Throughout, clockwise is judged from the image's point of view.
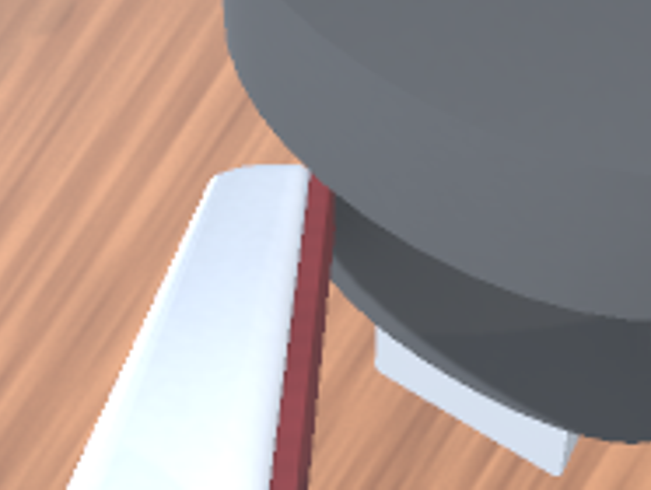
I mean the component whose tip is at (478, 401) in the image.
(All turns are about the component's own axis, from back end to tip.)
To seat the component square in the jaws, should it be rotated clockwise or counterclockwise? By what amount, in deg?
Counterclockwise, 31 degrees
